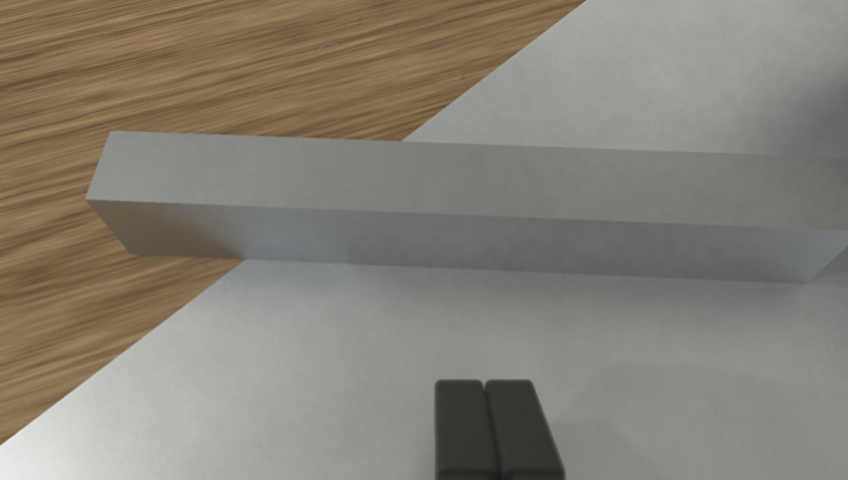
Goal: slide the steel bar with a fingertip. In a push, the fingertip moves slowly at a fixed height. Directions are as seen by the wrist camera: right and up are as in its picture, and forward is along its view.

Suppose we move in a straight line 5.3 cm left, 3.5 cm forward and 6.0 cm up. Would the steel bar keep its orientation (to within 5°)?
No

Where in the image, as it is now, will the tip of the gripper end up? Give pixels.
(265, 160)

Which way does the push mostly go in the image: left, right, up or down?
up

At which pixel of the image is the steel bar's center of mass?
(464, 208)

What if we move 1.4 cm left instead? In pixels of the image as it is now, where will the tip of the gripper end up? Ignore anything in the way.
(416, 435)

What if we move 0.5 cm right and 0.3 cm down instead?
(507, 450)
